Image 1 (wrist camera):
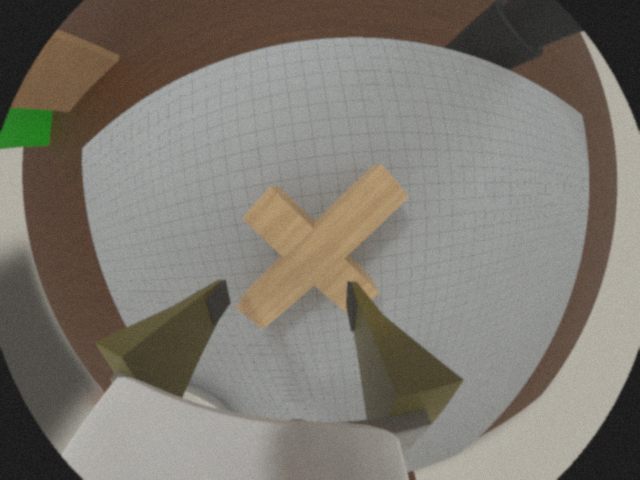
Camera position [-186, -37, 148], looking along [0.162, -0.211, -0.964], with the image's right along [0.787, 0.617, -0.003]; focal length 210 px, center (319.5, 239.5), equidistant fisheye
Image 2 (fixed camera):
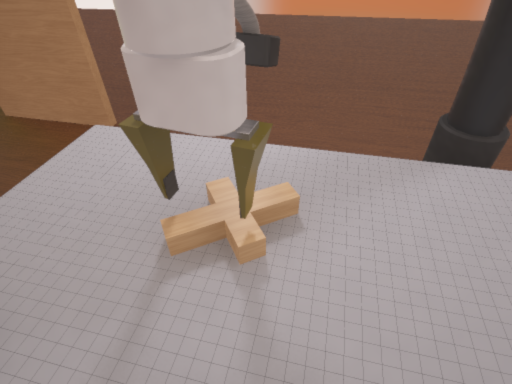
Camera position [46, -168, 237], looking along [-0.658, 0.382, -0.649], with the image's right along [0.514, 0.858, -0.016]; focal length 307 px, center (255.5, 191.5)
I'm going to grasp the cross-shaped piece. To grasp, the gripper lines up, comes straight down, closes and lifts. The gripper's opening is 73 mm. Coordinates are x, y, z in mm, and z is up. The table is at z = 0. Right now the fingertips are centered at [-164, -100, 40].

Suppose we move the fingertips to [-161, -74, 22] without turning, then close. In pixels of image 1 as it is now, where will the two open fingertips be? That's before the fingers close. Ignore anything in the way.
[259, 255] and [370, 254]

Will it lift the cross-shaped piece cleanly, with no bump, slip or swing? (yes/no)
yes

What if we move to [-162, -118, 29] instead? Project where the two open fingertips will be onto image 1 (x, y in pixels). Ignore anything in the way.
[226, 301] and [328, 304]
